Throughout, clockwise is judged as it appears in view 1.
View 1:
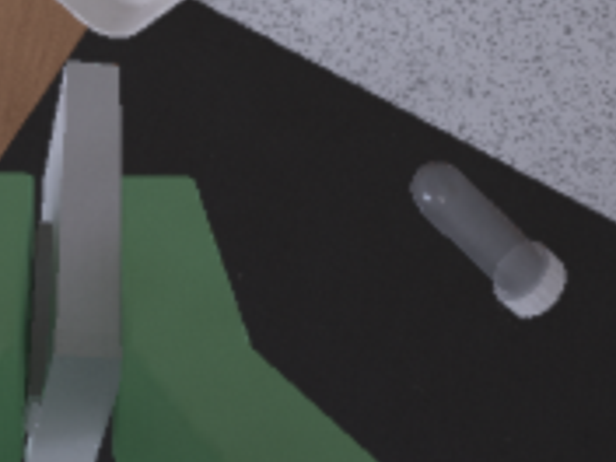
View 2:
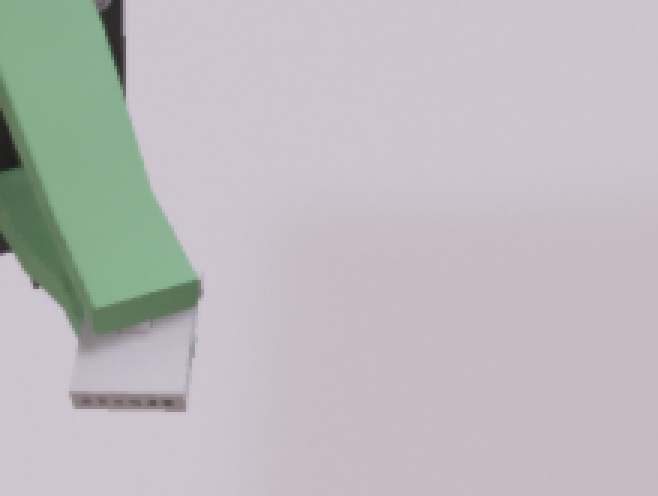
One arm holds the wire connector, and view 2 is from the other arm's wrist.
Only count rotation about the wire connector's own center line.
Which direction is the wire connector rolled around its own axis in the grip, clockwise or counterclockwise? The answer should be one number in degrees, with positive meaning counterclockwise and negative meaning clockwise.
-6
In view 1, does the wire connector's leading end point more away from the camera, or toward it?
Away
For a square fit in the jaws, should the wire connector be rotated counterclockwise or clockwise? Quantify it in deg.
6 deg counterclockwise
